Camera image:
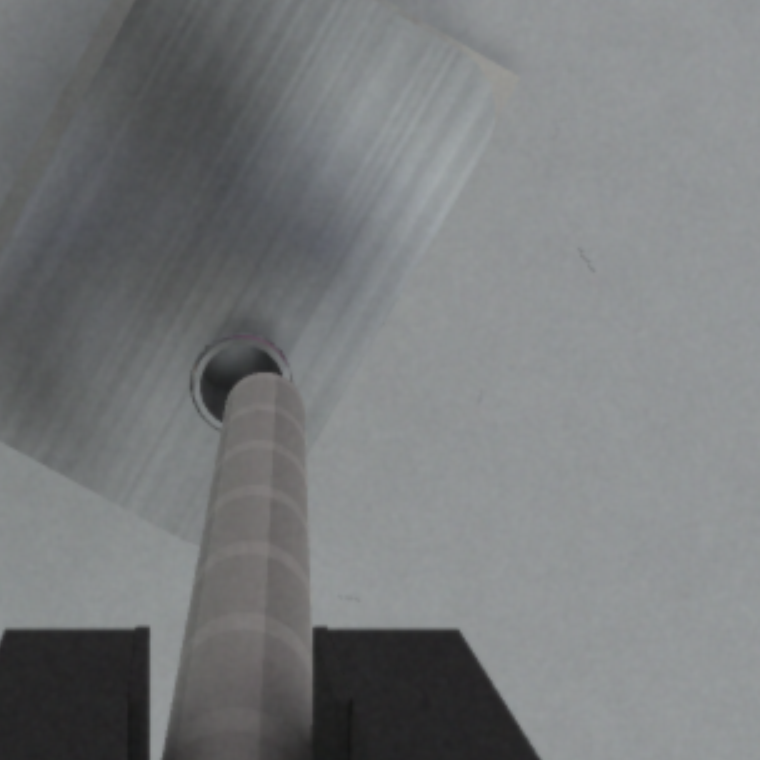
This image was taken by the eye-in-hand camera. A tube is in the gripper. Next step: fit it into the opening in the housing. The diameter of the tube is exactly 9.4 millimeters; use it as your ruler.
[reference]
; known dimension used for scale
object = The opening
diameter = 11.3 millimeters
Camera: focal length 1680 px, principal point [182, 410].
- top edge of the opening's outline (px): [242, 344]
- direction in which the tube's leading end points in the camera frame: [0.06, -0.22, 0.97]
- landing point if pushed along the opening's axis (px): [254, 376]
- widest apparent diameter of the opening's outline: 84 px
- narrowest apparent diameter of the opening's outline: 82 px
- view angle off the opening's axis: 9.1°
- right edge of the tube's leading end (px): [304, 412]
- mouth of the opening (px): [242, 386]

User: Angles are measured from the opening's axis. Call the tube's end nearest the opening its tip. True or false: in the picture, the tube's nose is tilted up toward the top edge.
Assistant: True

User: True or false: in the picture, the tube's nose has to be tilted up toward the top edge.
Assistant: False

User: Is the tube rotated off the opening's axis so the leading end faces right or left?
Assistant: right

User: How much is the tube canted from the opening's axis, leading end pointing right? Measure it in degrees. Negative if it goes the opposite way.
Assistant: +3.7
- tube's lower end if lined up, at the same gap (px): [250, 422]
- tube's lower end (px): [264, 411]
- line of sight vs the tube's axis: 12.7°

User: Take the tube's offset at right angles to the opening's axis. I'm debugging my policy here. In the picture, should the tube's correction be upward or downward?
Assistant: Downward
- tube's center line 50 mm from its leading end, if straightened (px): [292, 507]
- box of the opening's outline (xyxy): [200, 345, 283, 427]
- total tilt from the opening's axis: 4.7°
